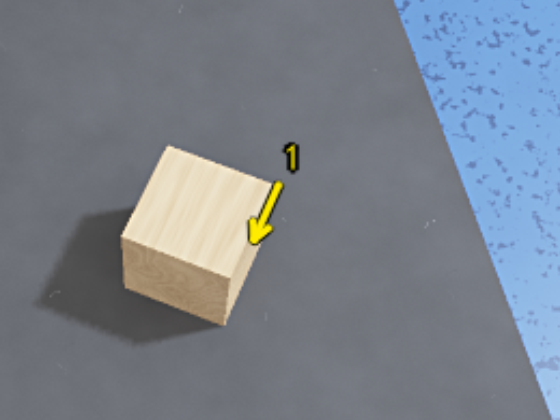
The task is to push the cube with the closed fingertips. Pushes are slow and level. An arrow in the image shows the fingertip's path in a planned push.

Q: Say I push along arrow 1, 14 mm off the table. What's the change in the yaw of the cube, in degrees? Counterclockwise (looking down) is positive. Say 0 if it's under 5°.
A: -19
